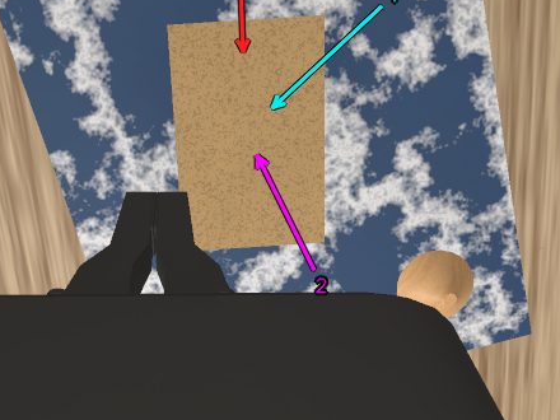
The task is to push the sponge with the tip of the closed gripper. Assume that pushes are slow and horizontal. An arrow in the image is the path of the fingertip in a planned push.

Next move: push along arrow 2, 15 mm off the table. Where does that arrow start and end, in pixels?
From [313, 269] to [257, 156]

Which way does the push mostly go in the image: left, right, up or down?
up

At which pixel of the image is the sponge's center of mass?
[246, 134]

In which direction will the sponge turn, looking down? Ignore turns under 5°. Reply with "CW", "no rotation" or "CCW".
no rotation
